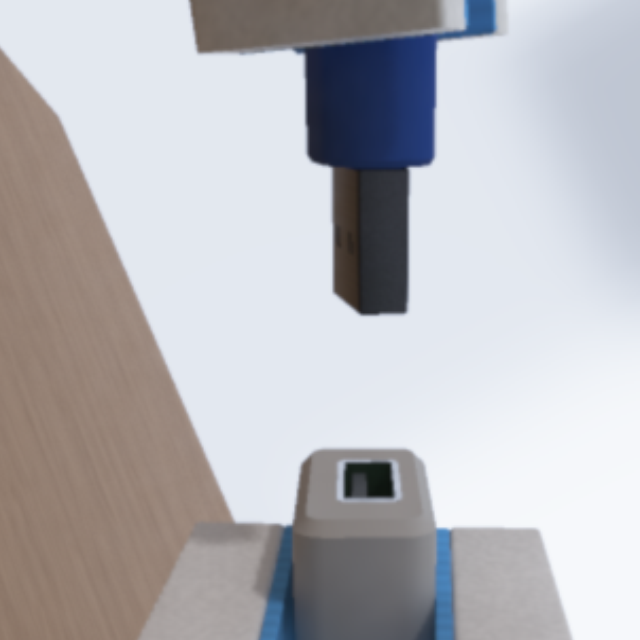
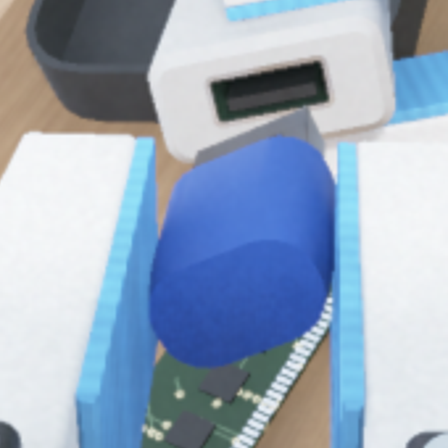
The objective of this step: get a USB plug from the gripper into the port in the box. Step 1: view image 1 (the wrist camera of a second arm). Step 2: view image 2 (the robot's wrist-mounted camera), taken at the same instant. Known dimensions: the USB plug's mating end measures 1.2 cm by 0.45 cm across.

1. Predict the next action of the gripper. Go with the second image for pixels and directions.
Turn the USB plug 11.6° clockwise, as seen from its back end. Then slide it straight in.
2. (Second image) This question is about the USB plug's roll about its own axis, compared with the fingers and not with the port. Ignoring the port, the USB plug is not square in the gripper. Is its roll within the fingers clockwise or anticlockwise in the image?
Anticlockwise
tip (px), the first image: (369, 304)
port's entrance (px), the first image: (368, 479)
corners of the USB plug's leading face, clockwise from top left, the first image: (332, 295), (378, 293), (409, 314), (358, 316)
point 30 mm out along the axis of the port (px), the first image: (367, 145)
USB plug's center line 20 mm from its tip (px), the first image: (368, 61)
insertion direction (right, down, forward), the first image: [0.00, 0.91, 0.41]
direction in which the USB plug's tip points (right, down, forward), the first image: [0.00, 0.91, 0.41]
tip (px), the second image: (260, 148)
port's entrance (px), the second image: (269, 91)
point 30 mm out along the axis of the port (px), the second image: (252, 205)
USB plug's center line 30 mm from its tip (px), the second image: (239, 287)
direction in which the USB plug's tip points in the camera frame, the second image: [0.04, -0.45, 0.89]
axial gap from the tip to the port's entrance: 17 mm
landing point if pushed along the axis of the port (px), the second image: (269, 91)
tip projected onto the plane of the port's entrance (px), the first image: (369, 480)
